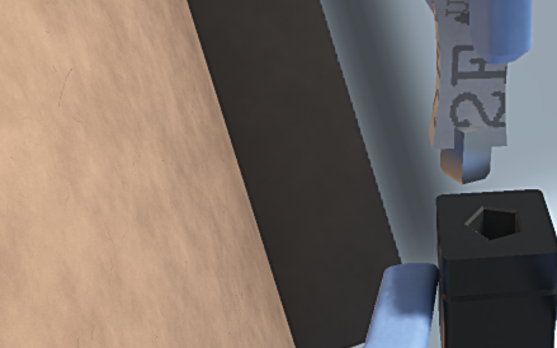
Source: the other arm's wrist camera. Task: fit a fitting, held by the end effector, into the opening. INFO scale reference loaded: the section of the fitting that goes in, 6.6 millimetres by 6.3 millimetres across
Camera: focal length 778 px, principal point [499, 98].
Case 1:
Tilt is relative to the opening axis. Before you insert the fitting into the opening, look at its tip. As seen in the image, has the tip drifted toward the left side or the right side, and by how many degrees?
The left side, 3 degrees
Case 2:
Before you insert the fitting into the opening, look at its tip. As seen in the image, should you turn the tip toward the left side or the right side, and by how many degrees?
The right side, 3 degrees
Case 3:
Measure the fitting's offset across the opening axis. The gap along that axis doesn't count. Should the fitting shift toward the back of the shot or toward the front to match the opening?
Toward the back
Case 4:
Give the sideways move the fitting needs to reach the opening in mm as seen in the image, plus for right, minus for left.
+4.1 mm
